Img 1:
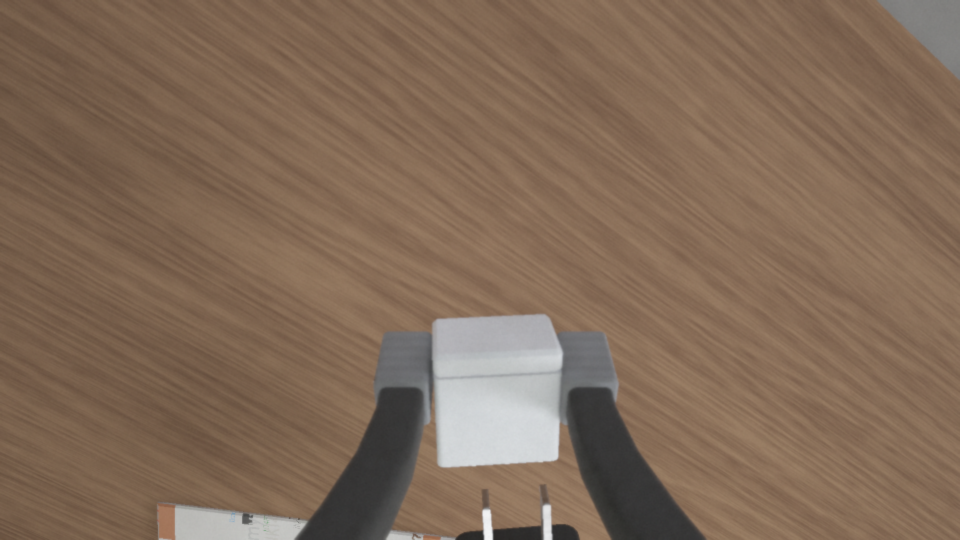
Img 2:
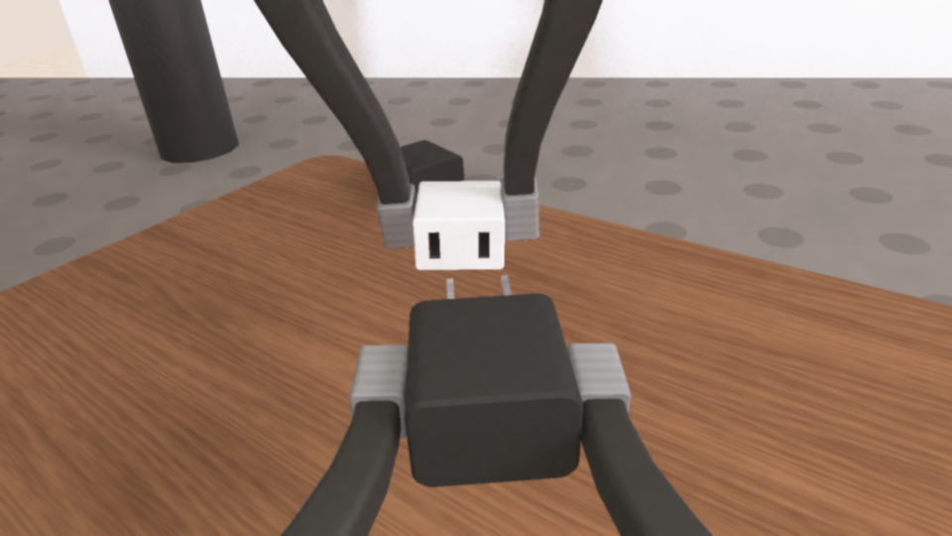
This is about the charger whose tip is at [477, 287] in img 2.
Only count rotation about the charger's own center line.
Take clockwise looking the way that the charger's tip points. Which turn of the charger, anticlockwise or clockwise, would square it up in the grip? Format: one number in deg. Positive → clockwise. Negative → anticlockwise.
+2
